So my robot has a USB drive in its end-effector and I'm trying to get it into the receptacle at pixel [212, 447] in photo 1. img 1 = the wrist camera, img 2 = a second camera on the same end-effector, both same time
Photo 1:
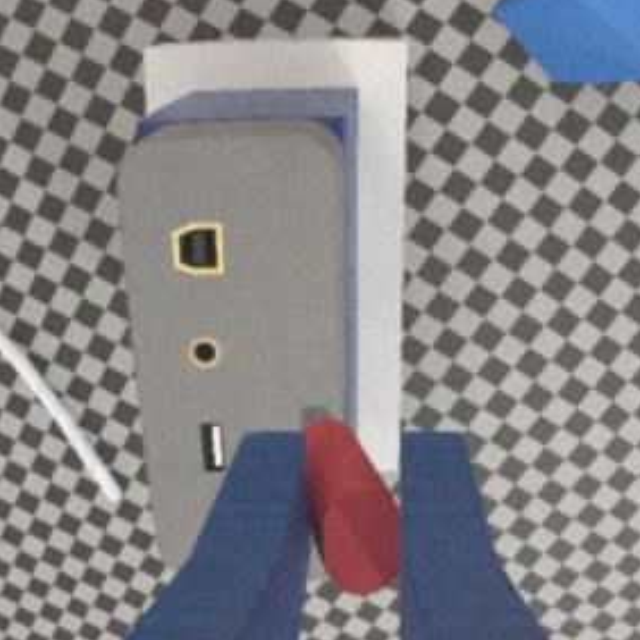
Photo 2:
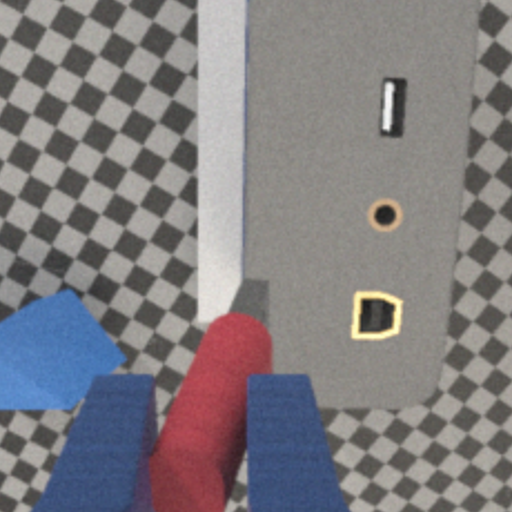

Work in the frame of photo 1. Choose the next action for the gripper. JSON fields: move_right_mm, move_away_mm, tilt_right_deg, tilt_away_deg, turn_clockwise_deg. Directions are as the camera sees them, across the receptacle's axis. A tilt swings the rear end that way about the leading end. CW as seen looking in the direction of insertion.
{"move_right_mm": -18.6, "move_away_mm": 32.8, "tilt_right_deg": -9, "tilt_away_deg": 13, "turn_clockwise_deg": 1}
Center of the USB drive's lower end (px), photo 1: (315, 440)
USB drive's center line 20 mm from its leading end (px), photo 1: (334, 480)
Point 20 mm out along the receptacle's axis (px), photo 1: (196, 492)
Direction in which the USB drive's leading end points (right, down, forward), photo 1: [-0.22, -0.38, 0.90]
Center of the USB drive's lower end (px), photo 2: (256, 310)
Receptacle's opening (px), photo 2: (393, 107)
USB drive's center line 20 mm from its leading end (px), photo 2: (228, 382)
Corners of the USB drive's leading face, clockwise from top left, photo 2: (242, 277), (269, 279), (270, 342), (243, 339)
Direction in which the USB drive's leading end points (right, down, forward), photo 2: [0.22, -0.66, 0.72]
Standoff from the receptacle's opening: 46.3 mm
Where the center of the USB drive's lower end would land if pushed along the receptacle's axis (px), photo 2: (254, 224)
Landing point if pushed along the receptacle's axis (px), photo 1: (332, 339)
